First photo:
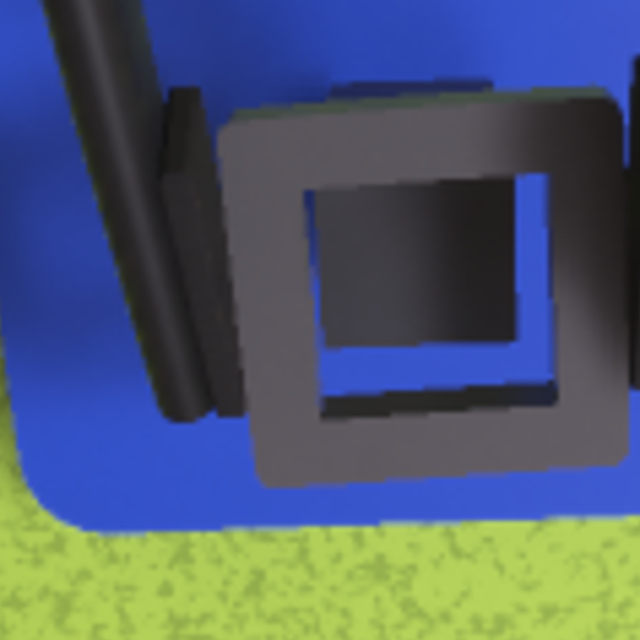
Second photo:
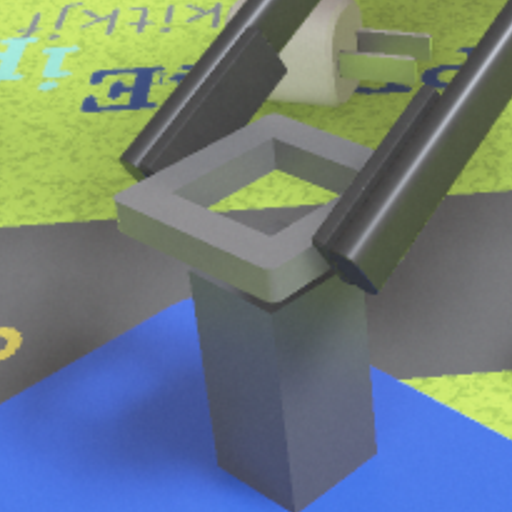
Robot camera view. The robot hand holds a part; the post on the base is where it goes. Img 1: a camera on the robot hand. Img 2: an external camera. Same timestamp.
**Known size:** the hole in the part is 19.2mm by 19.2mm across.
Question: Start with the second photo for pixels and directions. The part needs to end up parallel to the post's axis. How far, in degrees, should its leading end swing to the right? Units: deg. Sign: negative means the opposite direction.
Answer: 0

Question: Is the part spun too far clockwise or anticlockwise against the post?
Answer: anticlockwise

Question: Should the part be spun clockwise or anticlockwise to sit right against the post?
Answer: clockwise

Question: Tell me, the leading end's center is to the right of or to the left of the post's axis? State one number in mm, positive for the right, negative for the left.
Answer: +1
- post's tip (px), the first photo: [416, 252]
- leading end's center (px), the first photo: [430, 279]
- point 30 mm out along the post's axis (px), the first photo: [422, 380]
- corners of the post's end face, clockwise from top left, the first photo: [312, 160], [515, 153], [516, 342], [322, 349]
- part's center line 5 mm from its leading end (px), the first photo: [431, 298]
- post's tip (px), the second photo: [275, 264]
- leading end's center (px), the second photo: [275, 217]
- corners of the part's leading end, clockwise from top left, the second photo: [115, 231], [276, 143], [432, 203], [274, 307]
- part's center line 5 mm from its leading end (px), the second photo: [272, 186]
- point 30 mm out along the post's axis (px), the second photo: [253, 73]
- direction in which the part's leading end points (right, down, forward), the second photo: [0.02, 0.87, 0.48]
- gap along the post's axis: 8 mm
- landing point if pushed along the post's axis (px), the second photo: [281, 266]
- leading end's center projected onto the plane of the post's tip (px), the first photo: [428, 250]
